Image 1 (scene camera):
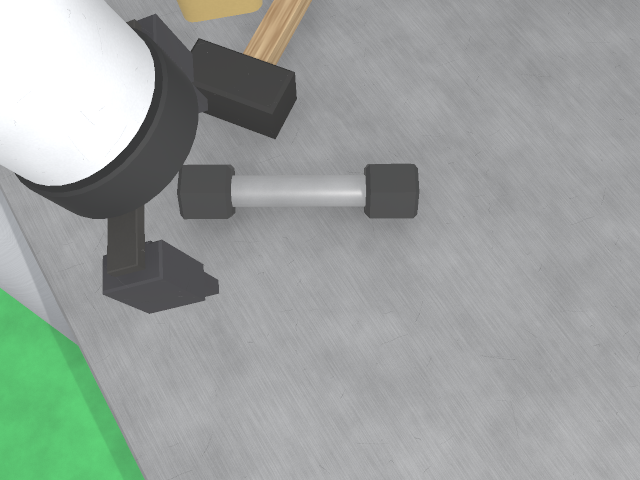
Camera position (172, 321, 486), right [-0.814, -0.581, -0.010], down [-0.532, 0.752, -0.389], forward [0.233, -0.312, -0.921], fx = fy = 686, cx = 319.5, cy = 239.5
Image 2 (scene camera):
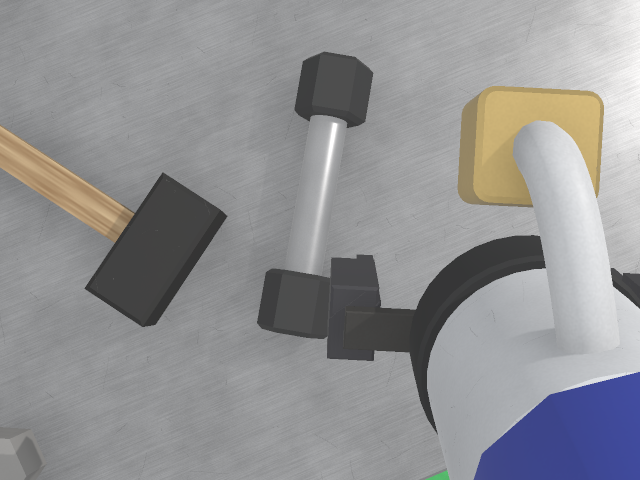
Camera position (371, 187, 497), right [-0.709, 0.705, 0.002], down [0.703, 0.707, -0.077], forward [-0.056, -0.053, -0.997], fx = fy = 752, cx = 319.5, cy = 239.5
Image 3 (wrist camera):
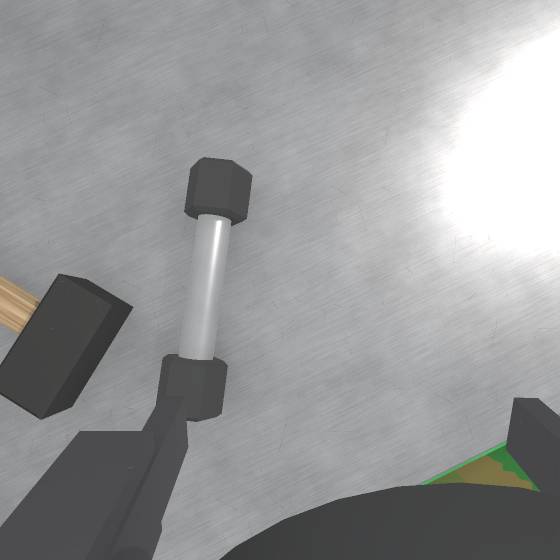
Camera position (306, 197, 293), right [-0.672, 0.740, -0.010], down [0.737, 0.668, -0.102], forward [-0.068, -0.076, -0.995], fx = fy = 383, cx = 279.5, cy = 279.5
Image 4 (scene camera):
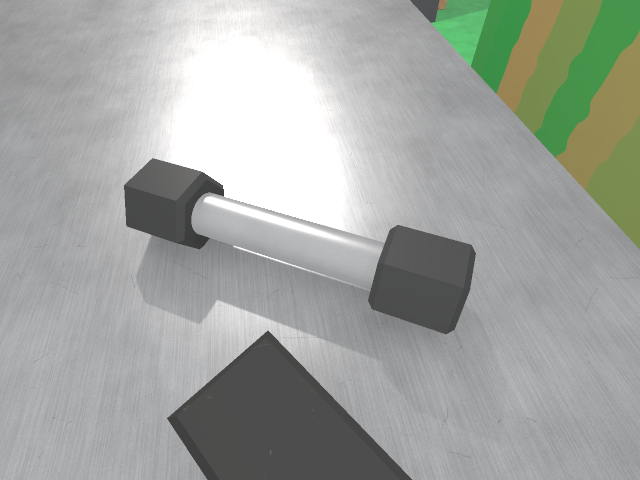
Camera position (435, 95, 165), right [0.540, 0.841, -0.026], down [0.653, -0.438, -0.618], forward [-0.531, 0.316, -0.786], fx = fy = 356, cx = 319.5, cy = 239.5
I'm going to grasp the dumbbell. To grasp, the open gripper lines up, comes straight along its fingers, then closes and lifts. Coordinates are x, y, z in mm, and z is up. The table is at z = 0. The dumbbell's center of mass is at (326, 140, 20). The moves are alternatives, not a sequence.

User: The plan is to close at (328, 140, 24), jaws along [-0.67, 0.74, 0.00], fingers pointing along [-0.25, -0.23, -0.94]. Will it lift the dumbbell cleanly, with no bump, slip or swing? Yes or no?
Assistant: No

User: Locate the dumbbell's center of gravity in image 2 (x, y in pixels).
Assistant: (315, 196)

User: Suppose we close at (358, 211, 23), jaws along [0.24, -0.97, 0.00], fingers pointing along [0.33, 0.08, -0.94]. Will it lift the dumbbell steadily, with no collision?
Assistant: No
